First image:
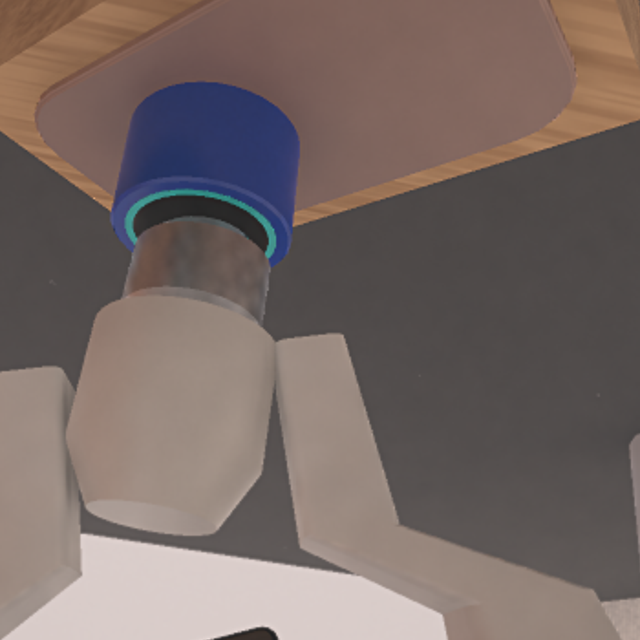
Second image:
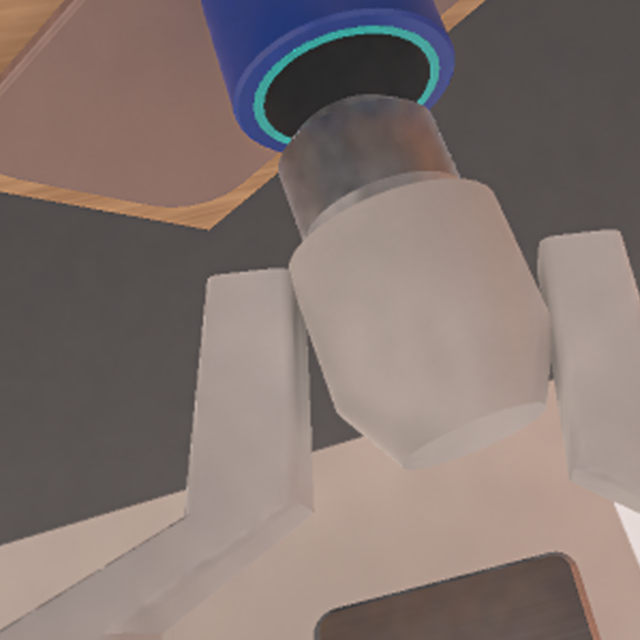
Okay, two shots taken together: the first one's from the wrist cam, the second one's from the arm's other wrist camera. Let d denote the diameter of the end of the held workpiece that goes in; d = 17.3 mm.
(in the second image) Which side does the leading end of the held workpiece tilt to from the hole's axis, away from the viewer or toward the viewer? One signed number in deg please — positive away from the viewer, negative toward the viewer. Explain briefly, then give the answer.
If it were straight, the held workpiece would be seen about 58° from end-on
It's seen about 58° from end-on
Its rear end leans 58 - 58 = 0°
Answer: 0

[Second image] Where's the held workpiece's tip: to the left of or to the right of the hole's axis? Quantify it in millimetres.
1.3 mm left

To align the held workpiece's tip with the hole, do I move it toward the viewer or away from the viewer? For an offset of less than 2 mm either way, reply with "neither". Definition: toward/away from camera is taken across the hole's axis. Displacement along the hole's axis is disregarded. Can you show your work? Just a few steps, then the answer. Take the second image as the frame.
The second image: leading end at x=350, y=130, hole at x=349, y=91
The first image: leading end at x=205, y=244, hole at x=200, y=235
Let g be the gap along the axis, d the offset away from the second image's camera, and s the offset to the right in the second image
s ≈ -1.3 mm
In the second image it looks 3.8 mm out along the axis: 0.82 g + 0.57 d = 3.8
In the first image it looks 1.0 mm out along the axis: 0.85 g - 0.52 d + 0.09 s = 1.0
Solving: g = 2.9 mm, d = 2.5 mm
Answer: Toward

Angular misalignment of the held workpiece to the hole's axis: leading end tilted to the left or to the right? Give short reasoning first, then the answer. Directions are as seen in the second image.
Leading end at x=350, y=130
30 mm back along its center line: x=453, y=383
If it were straight, that would be at x=441, y=387
The difference has a component of 12.2 px to the right
At about 10.59 px/mm, that's 12.2 / 10.59 = 1.2 mm
Its rear end leans asin(1.2 / 30) = 2° that way, so its leading end points to the left
Answer: Left
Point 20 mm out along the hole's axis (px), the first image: x=179, y=374
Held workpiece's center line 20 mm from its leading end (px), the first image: x=177, y=388
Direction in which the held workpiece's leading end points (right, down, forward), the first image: [0.15, -0.90, 0.41]
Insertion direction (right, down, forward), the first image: [0.11, -0.91, 0.39]
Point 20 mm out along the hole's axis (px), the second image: x=408, y=254
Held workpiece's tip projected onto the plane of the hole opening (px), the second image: x=342, y=108
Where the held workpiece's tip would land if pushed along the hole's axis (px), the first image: x=208, y=225

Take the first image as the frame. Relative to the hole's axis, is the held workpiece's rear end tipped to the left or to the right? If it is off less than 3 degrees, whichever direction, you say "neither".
neither
